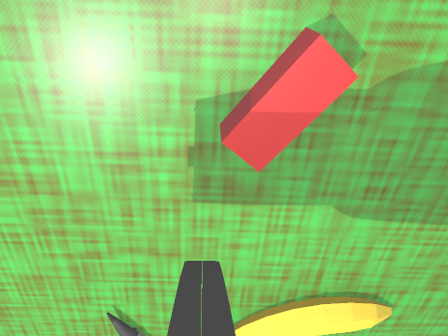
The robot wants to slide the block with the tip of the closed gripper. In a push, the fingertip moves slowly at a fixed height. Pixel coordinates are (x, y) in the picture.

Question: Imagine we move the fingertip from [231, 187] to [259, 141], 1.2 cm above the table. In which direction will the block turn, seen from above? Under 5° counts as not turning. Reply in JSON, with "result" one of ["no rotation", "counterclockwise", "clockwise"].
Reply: {"result": "no rotation"}
